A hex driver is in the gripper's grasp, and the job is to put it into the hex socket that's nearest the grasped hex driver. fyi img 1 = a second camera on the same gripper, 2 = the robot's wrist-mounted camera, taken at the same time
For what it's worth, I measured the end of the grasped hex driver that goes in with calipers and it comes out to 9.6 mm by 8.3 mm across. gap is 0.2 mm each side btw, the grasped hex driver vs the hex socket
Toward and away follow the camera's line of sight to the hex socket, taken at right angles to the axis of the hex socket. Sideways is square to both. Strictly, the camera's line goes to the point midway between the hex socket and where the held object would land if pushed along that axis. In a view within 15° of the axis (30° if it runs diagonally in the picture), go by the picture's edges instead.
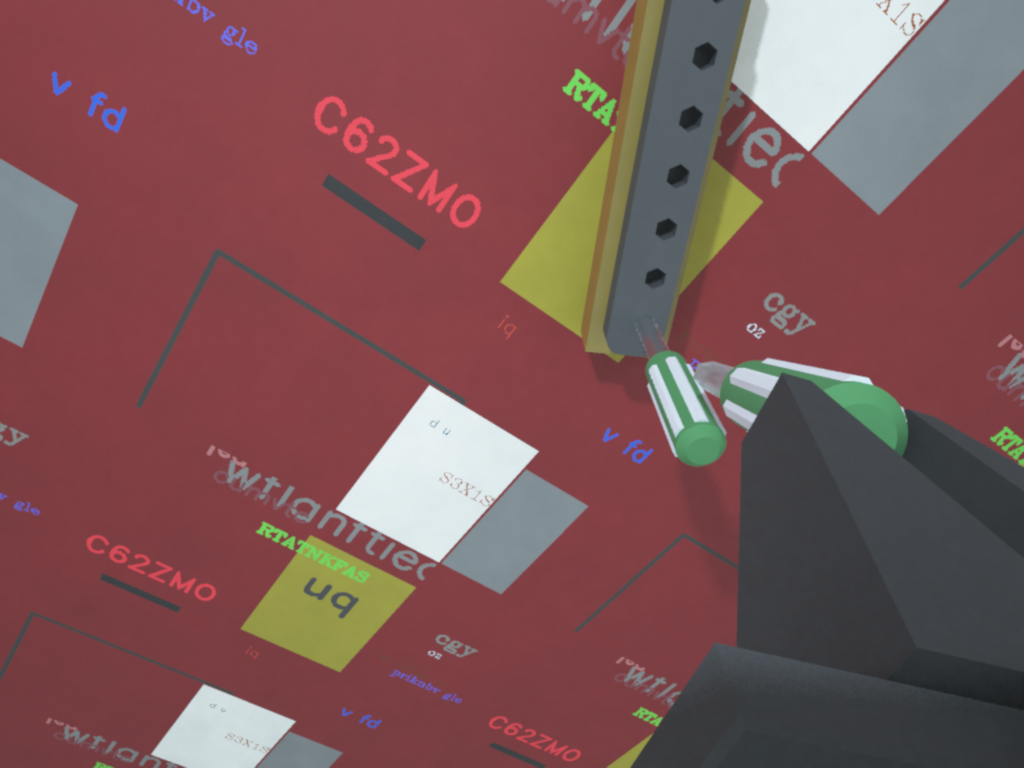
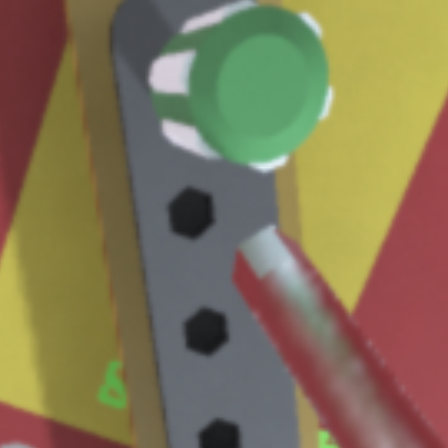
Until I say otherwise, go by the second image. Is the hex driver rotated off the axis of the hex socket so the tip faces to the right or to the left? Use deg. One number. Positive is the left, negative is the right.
12
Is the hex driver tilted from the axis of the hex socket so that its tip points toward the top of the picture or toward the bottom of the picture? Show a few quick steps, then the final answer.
Tip at (262, 258)
30 mm back along its center line: (343, 378)
If it were straight, that would be at (304, 290)
The difference has a component of 92.7 px toward the bottom of the picture
At about 8.97 px/mm, that's 92.7 / 8.97 = 10.3 mm
Its tail end leans asin(10.3 / 30) = 20° that way, so its tip points toward the top of the picture
Answer: up
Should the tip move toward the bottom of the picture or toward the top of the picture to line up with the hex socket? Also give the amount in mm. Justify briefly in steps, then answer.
Tip at (262, 258), hex socket at (191, 213)
Gap along the axis ≈ 89.8 mm
Pushed straight in, it lands at (190, 203)
Its miss has a component of 10.0 px toward the top of the picture
Scale that way ≈ 5.59 px/mm
Offset = 10.0 / 5.59 = 1.8 mm
Answer: down, 1.8 mm
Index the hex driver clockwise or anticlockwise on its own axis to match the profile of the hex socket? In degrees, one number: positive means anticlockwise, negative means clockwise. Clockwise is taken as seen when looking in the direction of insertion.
11
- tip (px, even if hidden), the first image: (707, 374)
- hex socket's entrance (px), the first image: (655, 278)
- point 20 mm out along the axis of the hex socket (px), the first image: (664, 294)
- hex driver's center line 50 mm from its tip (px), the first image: (746, 391)
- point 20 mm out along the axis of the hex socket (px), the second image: (203, 223)
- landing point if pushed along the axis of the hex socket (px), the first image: (654, 282)
